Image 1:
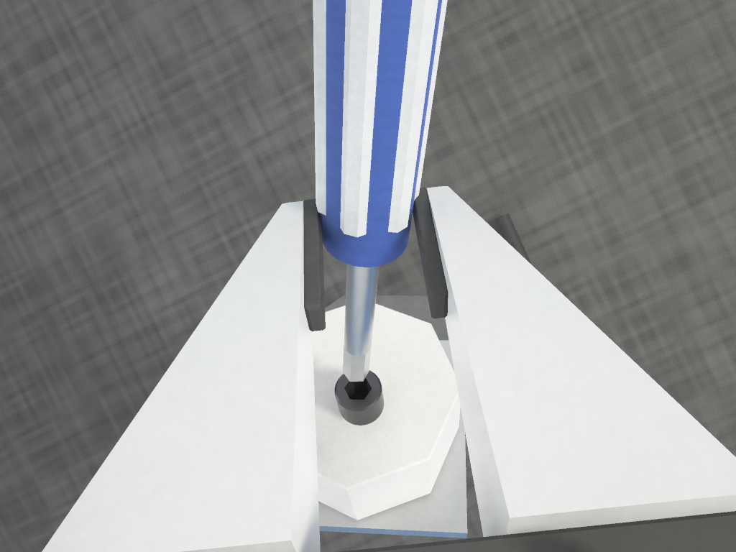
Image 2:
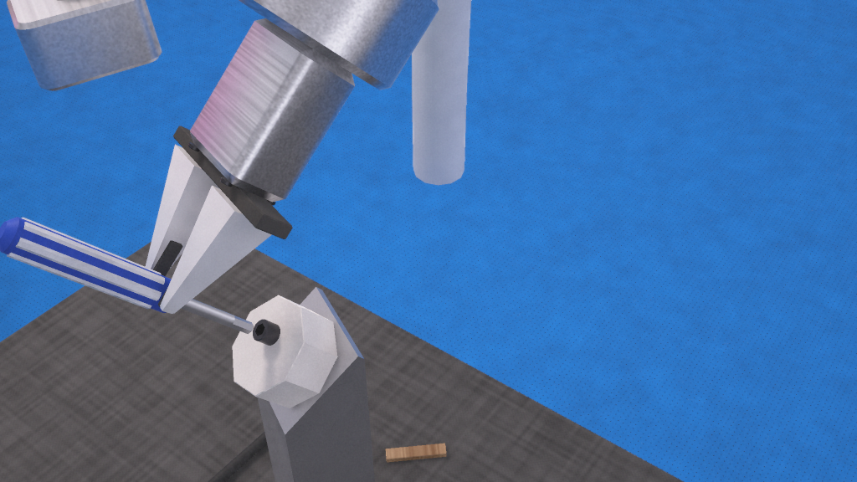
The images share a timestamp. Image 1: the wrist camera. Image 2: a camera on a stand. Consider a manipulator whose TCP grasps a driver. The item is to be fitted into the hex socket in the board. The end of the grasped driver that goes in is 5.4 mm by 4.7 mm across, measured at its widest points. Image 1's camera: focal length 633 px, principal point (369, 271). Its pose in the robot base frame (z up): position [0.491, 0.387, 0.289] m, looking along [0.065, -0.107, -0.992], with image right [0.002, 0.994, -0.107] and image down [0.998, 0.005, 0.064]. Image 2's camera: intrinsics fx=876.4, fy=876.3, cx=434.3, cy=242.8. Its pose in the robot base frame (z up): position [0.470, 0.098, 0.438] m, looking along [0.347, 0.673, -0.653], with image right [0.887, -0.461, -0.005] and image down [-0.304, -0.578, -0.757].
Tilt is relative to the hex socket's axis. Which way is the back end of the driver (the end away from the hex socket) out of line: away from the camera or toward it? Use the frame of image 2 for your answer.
Away from the camera
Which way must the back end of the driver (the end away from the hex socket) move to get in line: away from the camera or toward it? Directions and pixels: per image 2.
Toward it
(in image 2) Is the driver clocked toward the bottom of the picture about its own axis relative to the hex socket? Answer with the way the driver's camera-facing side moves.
no
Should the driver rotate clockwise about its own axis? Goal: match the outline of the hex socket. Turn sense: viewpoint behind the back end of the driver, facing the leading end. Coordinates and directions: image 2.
yes
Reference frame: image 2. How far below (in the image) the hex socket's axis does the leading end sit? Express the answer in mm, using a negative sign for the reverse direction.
1.1
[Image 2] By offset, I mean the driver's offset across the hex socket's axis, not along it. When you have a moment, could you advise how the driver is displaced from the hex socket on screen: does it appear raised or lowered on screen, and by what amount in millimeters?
Lowered, 1.1 mm
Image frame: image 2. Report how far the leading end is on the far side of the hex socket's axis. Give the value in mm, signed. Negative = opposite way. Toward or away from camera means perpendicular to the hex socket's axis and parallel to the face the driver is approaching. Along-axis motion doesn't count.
0.5
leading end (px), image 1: (355, 372)
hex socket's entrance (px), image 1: (357, 388)
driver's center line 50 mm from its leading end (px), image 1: (368, 186)
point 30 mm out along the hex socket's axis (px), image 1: (341, 309)
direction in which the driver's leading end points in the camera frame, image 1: [-0.05, 0.67, 0.74]
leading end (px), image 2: (250, 328)
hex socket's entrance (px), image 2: (260, 329)
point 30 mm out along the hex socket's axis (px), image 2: (207, 307)
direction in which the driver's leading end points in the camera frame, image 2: [0.69, 0.38, 0.61]
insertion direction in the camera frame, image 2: [0.58, 0.38, 0.72]
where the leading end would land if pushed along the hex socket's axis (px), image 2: (258, 331)
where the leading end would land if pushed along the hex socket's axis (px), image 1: (358, 383)
